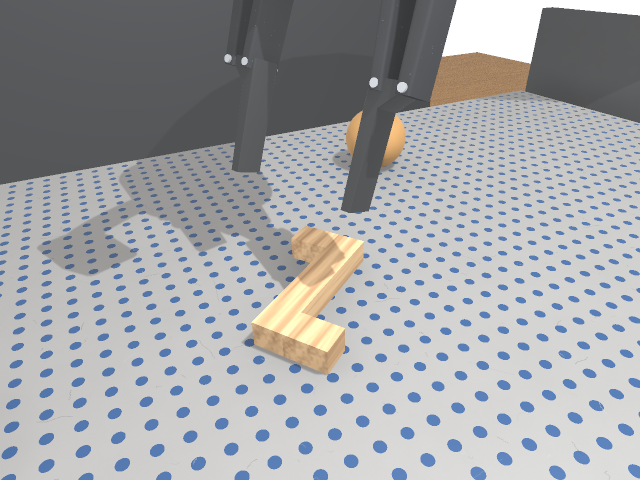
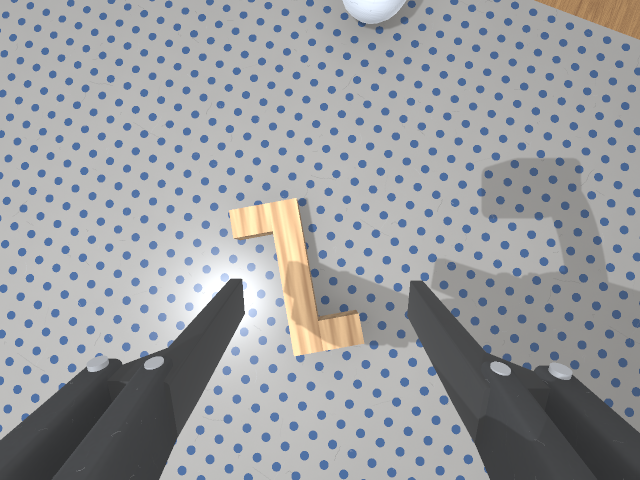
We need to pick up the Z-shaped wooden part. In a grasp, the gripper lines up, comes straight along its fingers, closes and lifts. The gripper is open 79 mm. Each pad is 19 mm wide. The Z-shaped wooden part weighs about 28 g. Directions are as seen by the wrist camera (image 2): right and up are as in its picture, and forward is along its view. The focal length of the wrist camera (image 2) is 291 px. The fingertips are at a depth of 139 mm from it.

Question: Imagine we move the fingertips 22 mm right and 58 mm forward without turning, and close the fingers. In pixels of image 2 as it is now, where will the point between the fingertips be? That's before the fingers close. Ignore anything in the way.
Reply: (356, 280)

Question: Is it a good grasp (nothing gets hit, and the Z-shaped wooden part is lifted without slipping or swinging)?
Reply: No.
